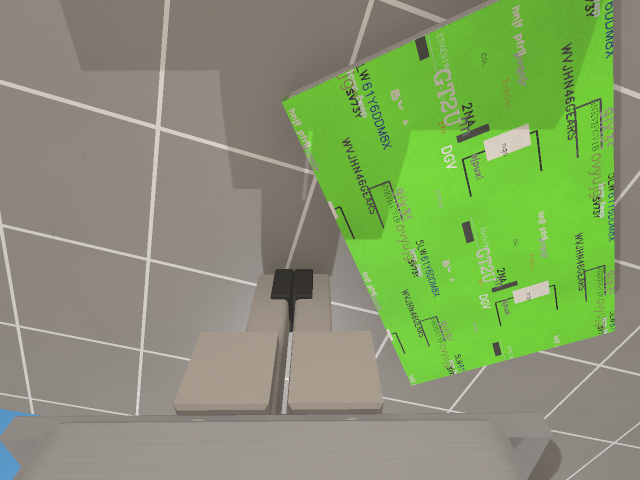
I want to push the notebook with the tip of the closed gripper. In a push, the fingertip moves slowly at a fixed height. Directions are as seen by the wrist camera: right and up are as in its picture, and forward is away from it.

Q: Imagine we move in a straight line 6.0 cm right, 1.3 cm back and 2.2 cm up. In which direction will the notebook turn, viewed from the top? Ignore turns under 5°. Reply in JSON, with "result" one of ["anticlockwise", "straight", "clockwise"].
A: {"result": "straight"}

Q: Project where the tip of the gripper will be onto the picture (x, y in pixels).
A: (456, 231)

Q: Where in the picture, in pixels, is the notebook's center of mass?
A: (473, 229)

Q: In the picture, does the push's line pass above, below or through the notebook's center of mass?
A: Through it

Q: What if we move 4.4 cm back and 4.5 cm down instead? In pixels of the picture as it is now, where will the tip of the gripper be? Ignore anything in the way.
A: (284, 467)
